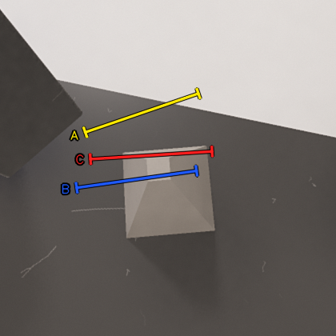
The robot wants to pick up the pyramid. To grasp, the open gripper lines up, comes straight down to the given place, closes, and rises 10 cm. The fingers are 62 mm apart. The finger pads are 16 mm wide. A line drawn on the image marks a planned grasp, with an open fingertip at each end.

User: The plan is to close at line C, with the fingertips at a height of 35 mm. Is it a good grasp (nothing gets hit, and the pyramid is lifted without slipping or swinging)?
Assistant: Yes
